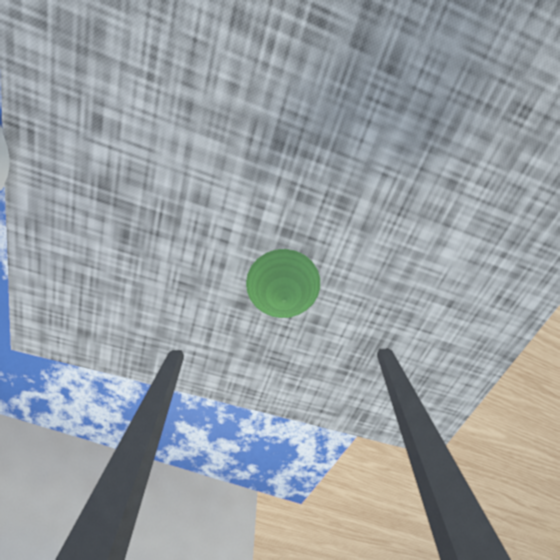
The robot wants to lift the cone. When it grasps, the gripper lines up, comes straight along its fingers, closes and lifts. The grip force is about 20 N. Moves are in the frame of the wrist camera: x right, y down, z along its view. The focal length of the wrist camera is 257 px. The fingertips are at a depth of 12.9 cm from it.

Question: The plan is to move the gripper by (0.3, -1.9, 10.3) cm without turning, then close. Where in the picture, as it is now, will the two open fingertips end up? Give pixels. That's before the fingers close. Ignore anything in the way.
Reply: (229, 299) and (338, 298)

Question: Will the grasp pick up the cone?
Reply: No.
